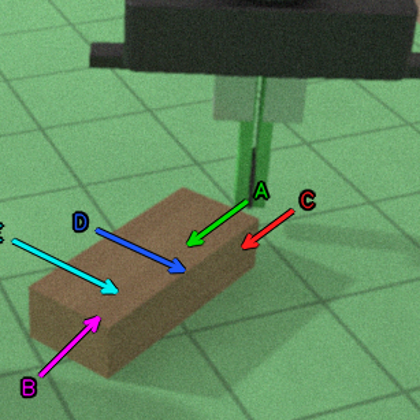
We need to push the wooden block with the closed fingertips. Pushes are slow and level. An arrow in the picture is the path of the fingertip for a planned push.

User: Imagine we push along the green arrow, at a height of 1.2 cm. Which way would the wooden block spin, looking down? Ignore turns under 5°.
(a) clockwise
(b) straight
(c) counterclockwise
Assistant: b
